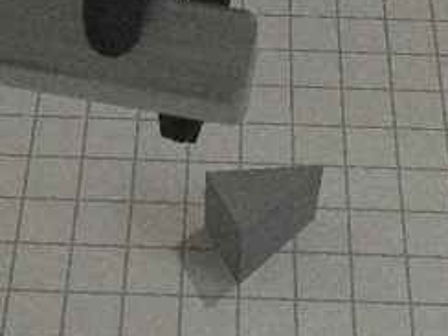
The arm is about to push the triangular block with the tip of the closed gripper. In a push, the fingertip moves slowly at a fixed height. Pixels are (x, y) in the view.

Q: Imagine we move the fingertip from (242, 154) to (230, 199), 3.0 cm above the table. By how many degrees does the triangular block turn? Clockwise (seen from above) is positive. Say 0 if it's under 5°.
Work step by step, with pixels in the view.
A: In the view, it goes mostly down.
The center of mass is at (255, 217). Projected to the push's height, it's at (256, 207).
The push's line passes left of the center of mass.
Pushing down, left of the center of mass, turns it counterclockwise.
Answer: -29
